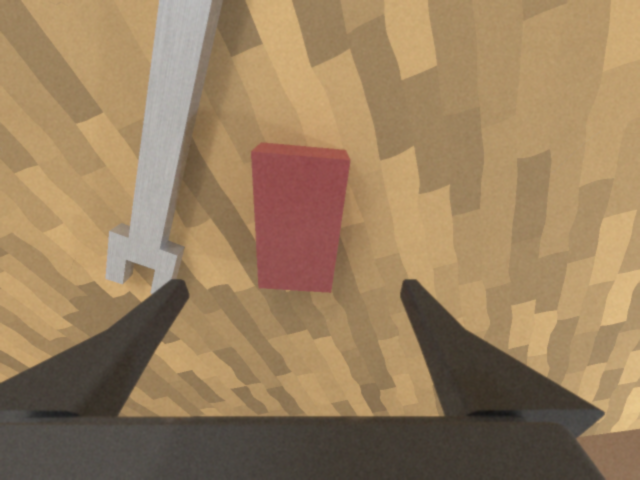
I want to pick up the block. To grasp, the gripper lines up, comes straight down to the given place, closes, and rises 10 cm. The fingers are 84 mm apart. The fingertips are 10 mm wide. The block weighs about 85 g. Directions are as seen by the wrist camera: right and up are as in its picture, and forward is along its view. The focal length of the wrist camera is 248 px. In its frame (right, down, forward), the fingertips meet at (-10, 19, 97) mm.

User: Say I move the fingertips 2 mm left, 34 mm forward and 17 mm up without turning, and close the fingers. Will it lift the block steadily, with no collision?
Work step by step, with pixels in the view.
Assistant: Open fingertips: (217, 243) and (375, 243)
Their height above the table: 32 mm
Way in: clear.
Between the pads: nothing. They close 8 mm short of it.
Answer: No.
